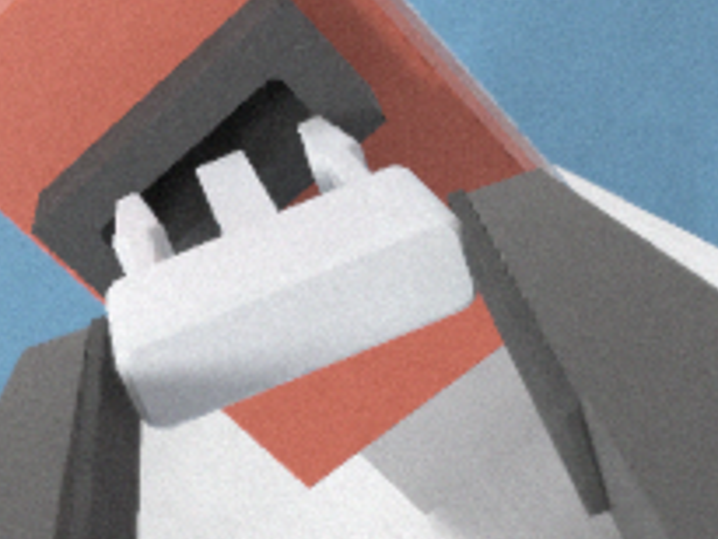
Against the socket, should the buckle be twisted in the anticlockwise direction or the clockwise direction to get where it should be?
anticlockwise
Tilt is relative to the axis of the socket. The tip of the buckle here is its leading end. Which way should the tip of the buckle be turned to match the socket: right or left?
Right
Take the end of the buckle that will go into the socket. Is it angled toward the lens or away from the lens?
Away from the lens
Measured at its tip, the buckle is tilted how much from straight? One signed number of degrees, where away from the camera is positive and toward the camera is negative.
+4°
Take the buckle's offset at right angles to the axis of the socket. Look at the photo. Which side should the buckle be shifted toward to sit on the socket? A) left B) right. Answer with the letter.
A
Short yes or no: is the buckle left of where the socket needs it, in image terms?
No
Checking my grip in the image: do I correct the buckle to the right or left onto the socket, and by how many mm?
Left, 3.0 mm
